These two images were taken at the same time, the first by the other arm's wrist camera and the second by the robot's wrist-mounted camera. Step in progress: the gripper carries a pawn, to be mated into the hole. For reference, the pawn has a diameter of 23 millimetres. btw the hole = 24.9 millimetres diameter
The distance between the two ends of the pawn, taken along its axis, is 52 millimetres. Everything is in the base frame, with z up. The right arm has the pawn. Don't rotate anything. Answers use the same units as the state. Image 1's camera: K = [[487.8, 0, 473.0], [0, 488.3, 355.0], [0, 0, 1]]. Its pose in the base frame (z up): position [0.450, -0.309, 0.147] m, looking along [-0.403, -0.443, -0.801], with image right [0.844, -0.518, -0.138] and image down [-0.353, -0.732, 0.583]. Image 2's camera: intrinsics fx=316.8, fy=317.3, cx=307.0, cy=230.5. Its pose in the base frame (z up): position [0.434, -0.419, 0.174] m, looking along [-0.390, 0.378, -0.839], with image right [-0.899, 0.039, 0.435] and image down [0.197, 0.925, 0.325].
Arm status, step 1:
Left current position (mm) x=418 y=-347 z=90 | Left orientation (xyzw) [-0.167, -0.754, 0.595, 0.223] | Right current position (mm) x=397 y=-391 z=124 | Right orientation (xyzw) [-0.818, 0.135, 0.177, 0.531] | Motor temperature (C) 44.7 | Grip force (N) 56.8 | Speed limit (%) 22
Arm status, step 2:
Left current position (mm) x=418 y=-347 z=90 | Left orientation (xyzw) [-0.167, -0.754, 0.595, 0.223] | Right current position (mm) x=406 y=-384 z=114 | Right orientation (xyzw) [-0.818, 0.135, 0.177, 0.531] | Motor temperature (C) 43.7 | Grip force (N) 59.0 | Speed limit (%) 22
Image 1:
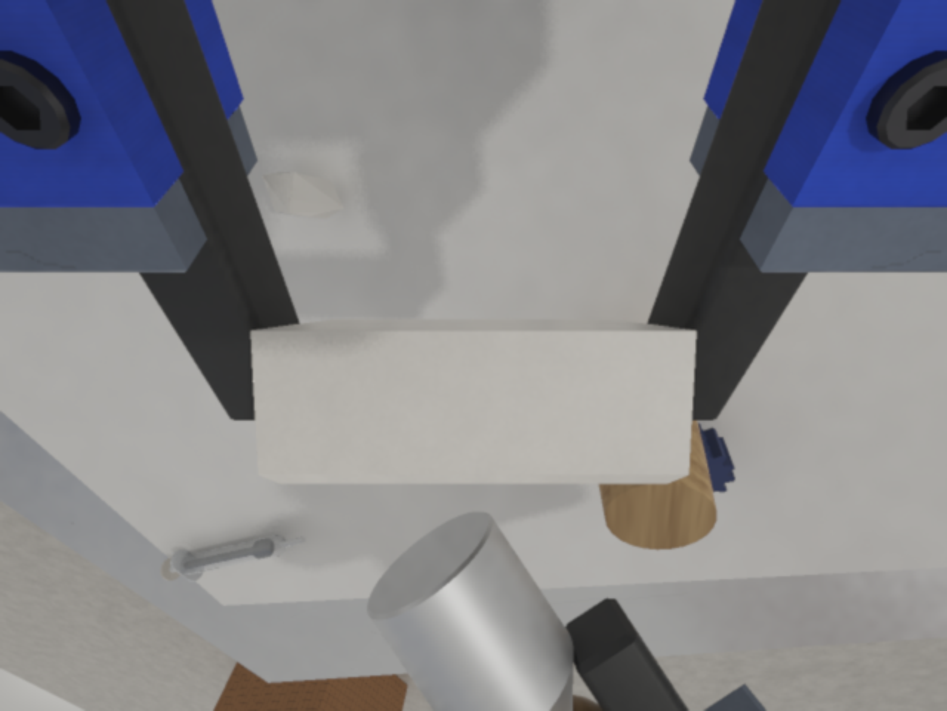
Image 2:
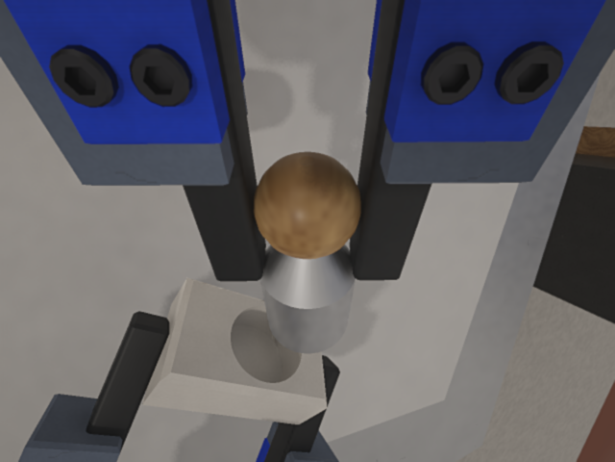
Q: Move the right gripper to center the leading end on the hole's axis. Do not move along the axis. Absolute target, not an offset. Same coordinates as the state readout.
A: x=409 y=-386 z=114
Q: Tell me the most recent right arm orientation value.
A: [-0.818, 0.135, 0.177, 0.531]
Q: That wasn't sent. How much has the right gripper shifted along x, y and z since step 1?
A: x=9 y=7 z=-10
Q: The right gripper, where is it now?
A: x=406 y=-384 z=114
